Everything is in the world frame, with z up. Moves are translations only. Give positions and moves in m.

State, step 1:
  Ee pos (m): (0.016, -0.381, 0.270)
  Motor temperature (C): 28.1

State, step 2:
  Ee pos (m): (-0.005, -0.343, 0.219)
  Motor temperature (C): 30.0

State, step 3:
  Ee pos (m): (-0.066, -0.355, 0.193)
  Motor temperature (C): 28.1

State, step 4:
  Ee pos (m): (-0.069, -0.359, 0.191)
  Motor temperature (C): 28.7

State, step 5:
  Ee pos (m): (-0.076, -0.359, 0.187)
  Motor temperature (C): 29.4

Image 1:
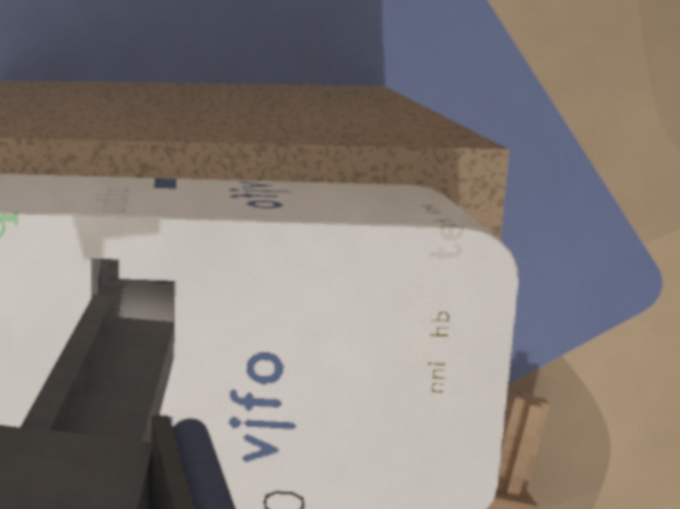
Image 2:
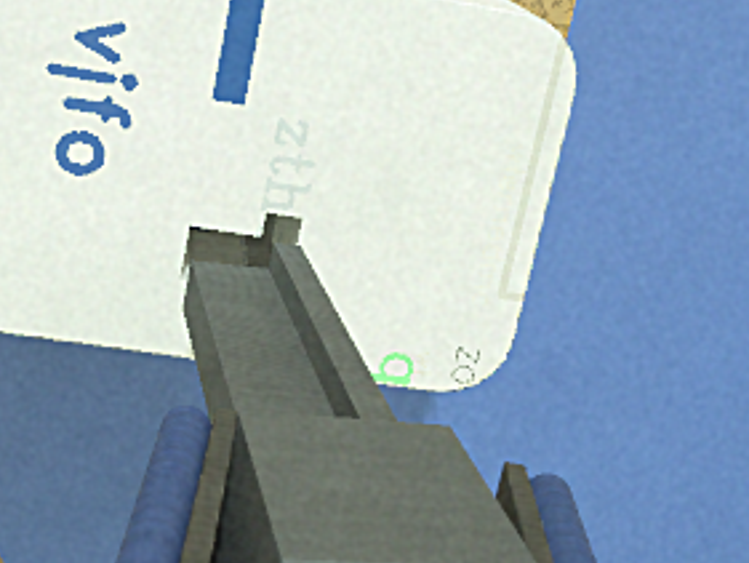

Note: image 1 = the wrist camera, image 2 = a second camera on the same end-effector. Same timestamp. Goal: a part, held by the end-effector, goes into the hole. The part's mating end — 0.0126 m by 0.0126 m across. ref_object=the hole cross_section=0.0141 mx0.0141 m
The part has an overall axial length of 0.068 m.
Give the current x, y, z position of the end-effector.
(-0.076, -0.359, 0.187)
